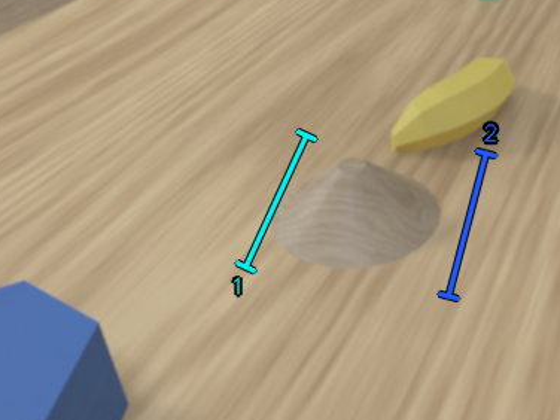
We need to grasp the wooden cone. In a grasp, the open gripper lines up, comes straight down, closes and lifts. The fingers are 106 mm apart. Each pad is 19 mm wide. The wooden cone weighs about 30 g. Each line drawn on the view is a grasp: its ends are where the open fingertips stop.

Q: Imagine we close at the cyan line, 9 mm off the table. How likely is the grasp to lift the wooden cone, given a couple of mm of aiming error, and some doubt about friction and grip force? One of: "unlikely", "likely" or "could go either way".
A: unlikely
